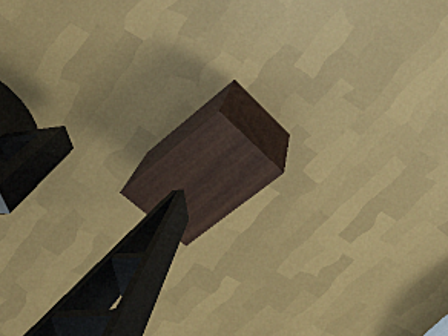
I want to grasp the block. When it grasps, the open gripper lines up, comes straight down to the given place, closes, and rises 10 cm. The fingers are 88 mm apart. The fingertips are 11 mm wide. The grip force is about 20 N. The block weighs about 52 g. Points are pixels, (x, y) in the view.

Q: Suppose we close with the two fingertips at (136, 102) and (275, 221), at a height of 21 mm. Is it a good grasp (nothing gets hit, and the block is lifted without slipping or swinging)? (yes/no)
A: yes
